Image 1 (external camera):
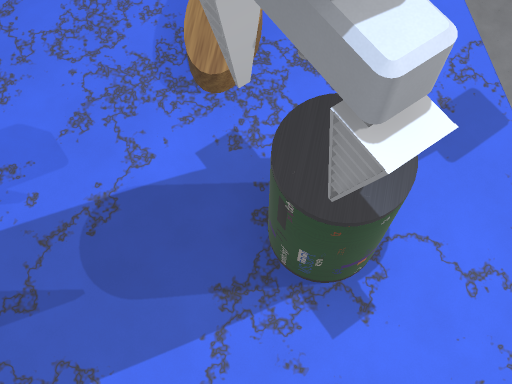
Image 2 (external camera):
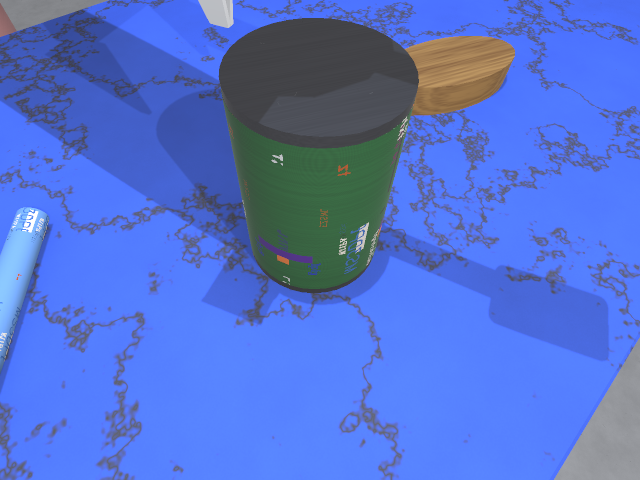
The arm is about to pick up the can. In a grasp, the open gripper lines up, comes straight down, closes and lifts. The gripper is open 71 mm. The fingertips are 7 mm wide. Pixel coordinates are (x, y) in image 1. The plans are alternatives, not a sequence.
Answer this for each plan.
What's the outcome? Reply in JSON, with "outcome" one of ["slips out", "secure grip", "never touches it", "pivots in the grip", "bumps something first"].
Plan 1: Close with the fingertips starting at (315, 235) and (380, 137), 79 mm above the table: {"outcome": "bumps something first"}
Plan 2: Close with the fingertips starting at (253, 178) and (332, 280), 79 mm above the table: {"outcome": "slips out"}
